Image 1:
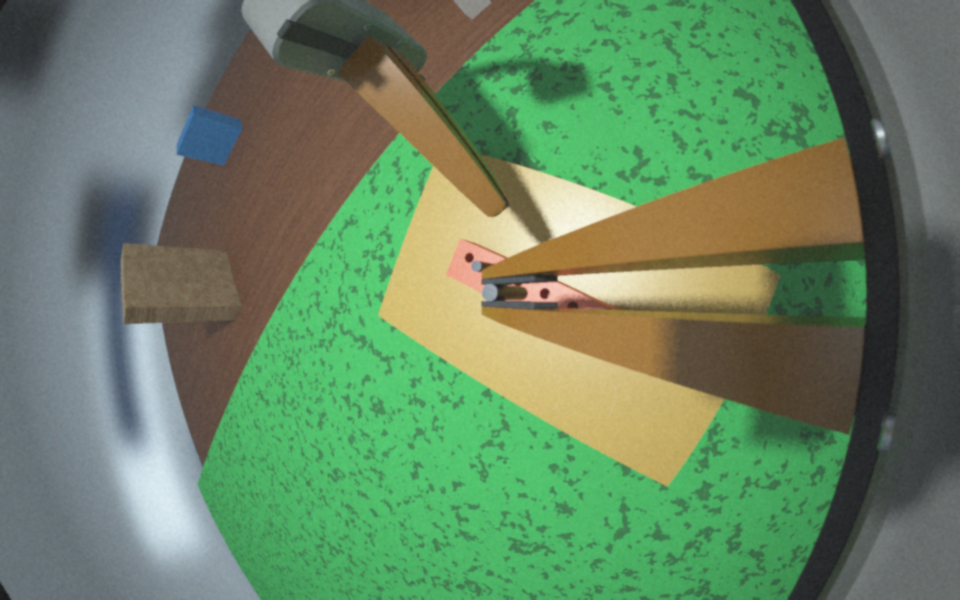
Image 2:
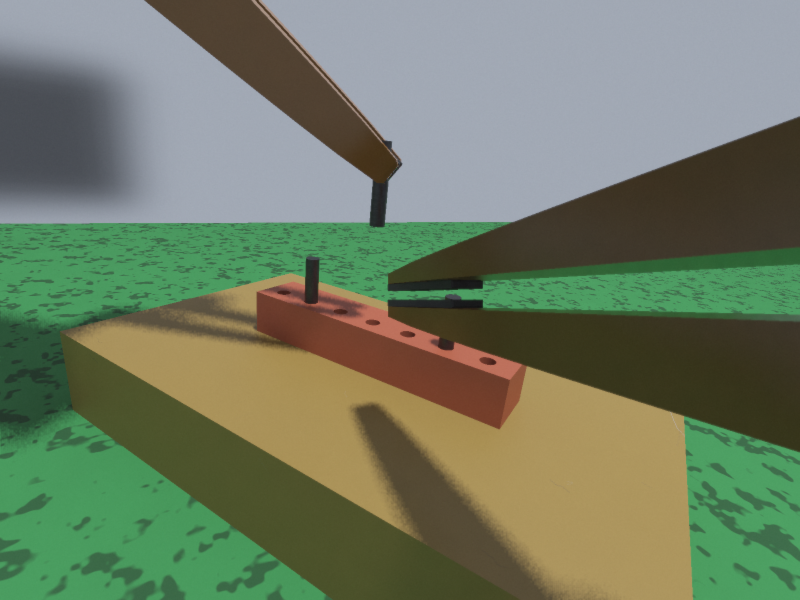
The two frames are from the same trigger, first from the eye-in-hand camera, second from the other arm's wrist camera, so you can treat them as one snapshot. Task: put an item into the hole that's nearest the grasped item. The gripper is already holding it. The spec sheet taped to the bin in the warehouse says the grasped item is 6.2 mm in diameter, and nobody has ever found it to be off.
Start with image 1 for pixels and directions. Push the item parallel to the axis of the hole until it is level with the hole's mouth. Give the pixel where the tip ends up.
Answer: (547, 293)

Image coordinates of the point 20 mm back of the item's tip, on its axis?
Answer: (503, 292)

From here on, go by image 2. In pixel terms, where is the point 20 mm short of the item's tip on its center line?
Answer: (381, 174)

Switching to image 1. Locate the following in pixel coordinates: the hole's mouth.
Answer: (544, 293)

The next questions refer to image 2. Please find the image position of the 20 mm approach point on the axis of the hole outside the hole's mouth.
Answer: (376, 278)

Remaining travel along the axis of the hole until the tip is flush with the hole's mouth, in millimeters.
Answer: 42 mm

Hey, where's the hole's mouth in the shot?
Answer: (372, 322)

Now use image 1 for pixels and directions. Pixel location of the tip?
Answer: (521, 293)

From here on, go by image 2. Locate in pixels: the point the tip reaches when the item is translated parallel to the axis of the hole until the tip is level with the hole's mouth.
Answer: (368, 321)

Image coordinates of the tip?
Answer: (376, 225)

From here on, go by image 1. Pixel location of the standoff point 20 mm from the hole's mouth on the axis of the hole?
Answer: (533, 293)
